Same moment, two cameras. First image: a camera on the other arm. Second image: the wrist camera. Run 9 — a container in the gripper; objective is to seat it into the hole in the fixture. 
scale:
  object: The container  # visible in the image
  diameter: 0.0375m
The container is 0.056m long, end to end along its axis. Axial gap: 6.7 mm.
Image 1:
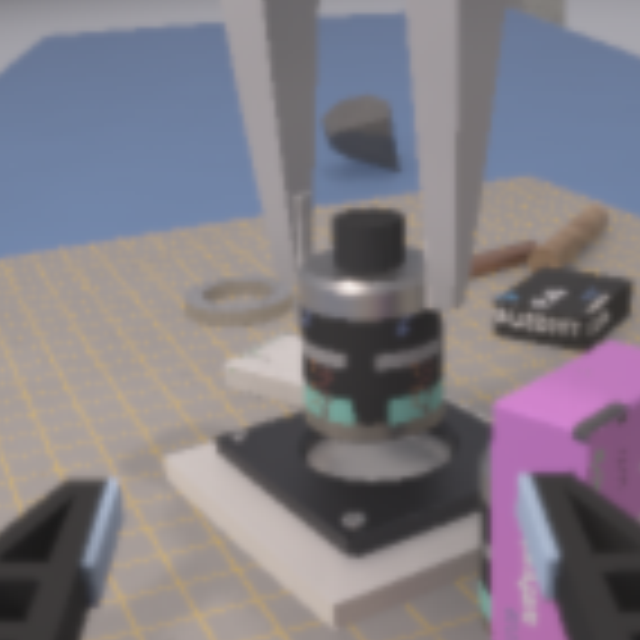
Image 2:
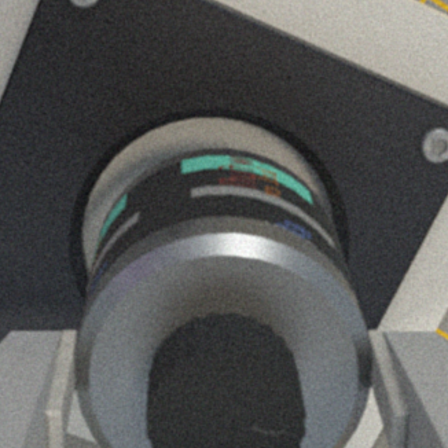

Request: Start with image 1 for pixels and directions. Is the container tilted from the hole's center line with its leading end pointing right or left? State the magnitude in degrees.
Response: 0°
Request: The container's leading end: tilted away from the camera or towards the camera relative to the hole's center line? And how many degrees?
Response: 0°
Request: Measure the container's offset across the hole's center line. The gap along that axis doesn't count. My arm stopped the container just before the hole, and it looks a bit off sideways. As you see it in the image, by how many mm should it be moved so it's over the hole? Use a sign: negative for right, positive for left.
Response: -1 mm
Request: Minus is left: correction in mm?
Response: 1 mm
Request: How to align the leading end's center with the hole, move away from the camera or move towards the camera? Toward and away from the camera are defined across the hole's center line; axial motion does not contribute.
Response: Towards
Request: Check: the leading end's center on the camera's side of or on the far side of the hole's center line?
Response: Far side
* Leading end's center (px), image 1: [374, 417]
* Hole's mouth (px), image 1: [378, 441]
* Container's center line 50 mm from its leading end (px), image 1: [368, 239]
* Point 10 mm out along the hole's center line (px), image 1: [377, 408]
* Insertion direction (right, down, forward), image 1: [0.03, 0.95, 0.32]
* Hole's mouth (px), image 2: [209, 247]
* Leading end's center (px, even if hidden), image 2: [217, 263]
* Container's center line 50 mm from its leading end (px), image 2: [224, 402]
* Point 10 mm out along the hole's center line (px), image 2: [210, 268]
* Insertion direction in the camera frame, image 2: [0.00, -0.39, 0.92]
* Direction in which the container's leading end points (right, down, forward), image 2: [0.00, -0.39, 0.92]
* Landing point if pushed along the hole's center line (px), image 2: [216, 249]
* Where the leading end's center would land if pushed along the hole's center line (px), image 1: [375, 440]
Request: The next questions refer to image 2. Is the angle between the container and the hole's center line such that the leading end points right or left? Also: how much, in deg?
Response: 0°
